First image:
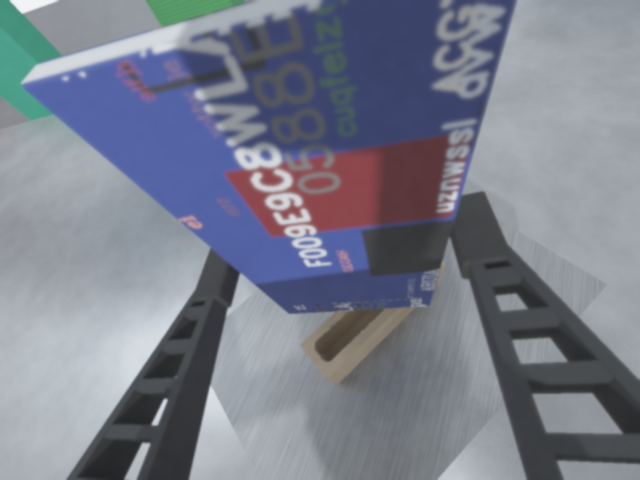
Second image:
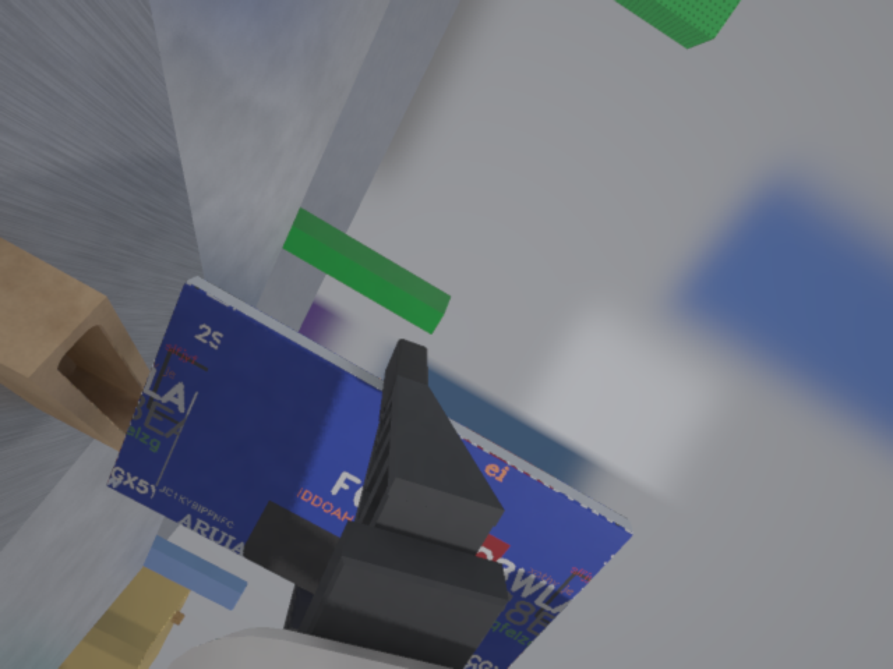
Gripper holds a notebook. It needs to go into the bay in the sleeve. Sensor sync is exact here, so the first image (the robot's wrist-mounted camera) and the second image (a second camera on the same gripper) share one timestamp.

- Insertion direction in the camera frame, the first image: [0.23, 0.48, 0.84]
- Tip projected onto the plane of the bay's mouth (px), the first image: [357, 308]
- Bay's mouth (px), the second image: [118, 393]
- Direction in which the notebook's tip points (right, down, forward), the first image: [0.23, 0.48, 0.85]
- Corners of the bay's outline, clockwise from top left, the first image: [311, 345], [414, 249], [432, 263], [327, 364]
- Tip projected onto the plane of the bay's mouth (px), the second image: [121, 372]
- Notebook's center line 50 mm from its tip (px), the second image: [331, 486]

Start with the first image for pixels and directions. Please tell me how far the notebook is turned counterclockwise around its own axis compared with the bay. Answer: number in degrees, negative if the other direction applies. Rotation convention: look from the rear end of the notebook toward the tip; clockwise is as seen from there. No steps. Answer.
-40

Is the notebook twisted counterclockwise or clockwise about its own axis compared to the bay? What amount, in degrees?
Clockwise, 40 degrees
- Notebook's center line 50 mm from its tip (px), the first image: [334, 255]

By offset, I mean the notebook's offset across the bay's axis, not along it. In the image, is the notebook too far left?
Yes

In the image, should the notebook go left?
No
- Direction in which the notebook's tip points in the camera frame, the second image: [-0.86, -0.50, -0.08]
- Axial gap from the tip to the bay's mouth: 7 mm
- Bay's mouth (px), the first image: [373, 303]
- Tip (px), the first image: [355, 303]
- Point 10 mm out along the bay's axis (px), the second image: [154, 412]
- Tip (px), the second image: [149, 388]
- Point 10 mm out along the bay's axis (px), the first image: [371, 296]

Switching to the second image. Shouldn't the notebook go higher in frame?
No

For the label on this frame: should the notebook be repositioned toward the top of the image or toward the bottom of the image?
Bottom
